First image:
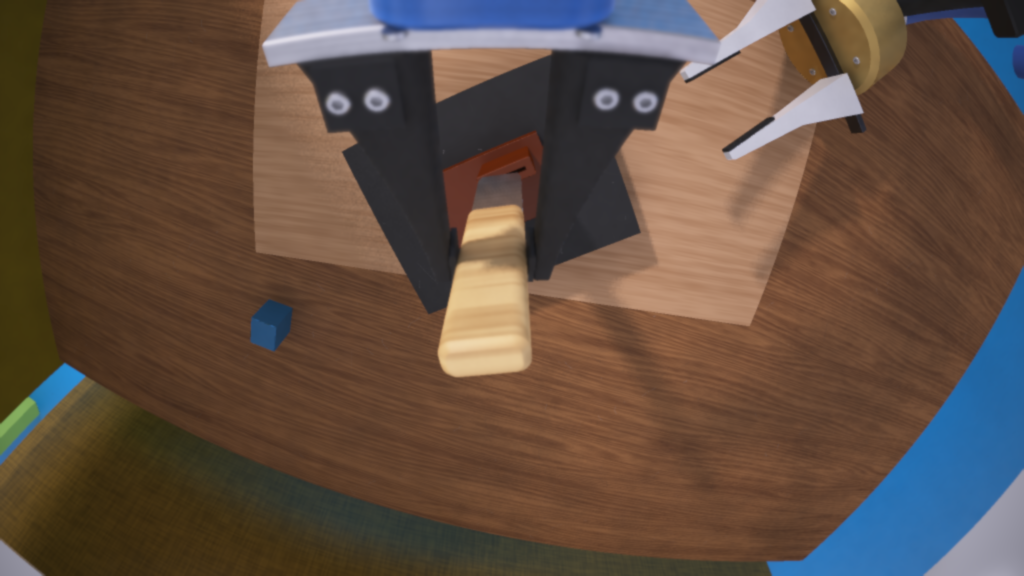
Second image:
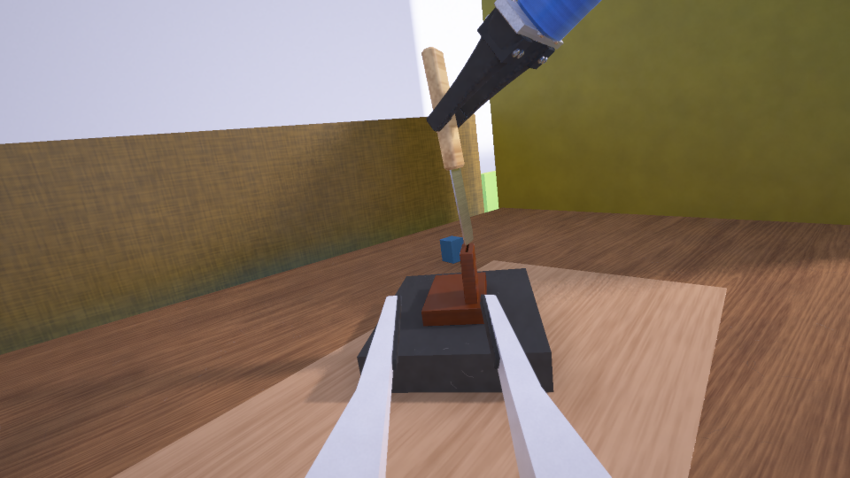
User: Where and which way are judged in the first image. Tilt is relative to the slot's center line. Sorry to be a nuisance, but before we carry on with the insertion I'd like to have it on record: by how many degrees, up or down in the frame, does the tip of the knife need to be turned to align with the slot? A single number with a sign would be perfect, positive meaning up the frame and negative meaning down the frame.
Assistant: -5.3°

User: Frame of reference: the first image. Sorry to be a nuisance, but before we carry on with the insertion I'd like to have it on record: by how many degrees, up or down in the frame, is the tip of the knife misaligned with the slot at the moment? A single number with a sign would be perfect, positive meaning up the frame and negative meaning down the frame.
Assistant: +5.3°

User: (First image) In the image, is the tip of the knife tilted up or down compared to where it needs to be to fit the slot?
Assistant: up

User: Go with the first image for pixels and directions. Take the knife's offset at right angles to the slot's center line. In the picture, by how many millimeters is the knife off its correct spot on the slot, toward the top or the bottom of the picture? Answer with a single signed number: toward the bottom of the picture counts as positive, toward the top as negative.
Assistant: -1 mm

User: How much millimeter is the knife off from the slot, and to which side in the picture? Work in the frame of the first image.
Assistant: 3 mm to the left

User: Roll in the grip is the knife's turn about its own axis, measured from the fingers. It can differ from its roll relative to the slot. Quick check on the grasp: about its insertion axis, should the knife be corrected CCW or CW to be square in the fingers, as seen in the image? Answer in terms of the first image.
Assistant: CW

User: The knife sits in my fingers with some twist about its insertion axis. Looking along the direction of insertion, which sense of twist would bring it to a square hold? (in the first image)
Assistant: Clockwise

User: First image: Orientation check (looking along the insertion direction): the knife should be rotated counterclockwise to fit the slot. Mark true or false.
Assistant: True

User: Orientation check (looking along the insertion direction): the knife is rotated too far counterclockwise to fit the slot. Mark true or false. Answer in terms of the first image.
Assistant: False

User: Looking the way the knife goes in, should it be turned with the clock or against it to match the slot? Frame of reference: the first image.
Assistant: Against it
